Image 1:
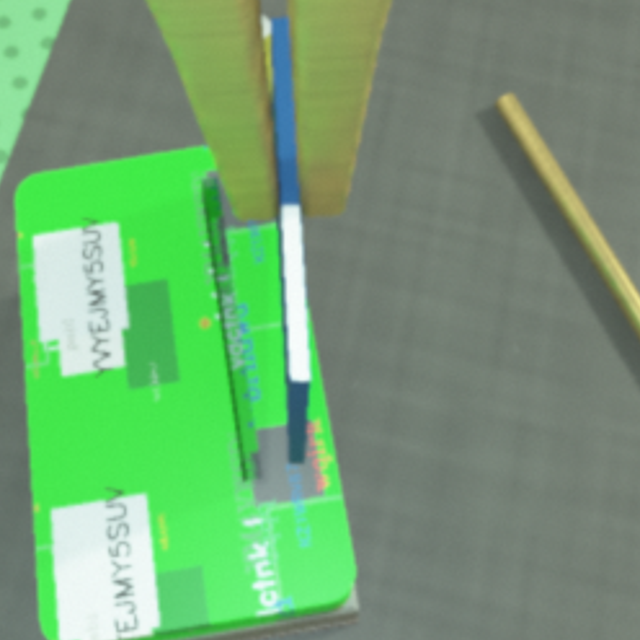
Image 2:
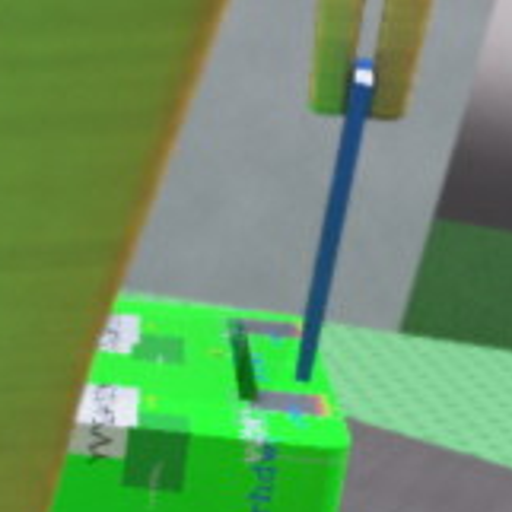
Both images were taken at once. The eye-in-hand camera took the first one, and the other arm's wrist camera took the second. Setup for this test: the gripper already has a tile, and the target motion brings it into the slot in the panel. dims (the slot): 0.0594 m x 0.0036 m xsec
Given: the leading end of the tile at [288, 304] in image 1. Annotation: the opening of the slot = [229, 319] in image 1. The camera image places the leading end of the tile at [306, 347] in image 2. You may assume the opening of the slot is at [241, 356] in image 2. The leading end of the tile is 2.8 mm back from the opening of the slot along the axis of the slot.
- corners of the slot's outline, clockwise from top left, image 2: [225, 317], [244, 319], [260, 402], [239, 400]
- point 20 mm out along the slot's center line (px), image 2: [258, 249]
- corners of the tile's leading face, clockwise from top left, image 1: [273, 164], [287, 163], [304, 463], [288, 464]
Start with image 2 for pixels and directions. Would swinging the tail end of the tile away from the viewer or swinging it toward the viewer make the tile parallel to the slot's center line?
toward
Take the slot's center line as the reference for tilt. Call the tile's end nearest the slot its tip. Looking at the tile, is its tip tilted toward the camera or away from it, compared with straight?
toward
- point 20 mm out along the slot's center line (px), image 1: [219, 284]
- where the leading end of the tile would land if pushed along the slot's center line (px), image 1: [288, 308]
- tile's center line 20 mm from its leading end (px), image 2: [329, 239]
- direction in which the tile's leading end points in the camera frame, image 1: [0.01, 0.46, 0.89]
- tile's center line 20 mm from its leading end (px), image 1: [288, 262]
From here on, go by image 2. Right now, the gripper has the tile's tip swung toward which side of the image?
Left
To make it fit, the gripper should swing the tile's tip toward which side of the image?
Right
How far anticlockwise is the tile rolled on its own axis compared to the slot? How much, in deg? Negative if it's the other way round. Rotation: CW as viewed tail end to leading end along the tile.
-6.4
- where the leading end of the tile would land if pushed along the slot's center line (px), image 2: [304, 362]
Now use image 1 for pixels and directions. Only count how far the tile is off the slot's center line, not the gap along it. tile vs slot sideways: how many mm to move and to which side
11.4 mm, left
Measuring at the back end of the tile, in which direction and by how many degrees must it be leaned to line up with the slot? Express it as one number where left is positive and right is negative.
+2.5°
